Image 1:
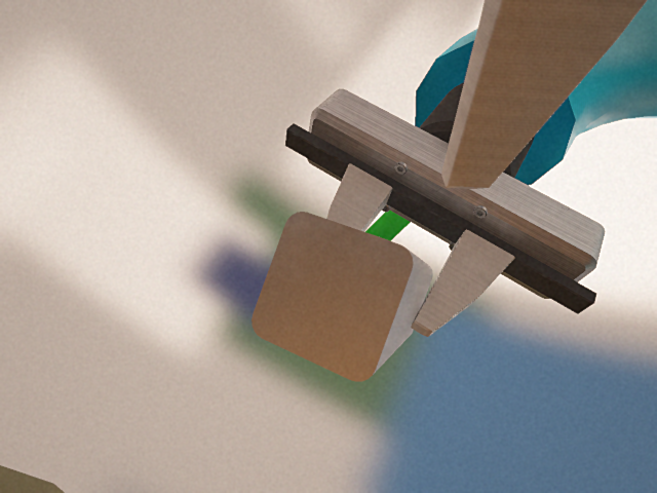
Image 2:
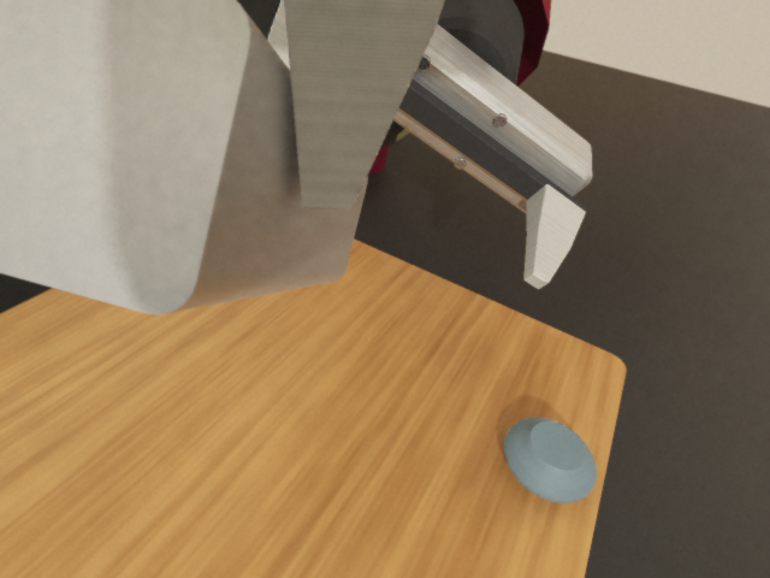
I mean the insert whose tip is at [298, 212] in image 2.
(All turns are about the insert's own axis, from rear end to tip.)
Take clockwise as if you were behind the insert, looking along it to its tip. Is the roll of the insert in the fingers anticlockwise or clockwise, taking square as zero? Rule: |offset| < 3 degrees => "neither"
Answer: clockwise
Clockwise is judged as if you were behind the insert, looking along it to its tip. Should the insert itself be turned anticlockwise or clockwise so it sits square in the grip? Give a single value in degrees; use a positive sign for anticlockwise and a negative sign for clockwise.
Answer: 11
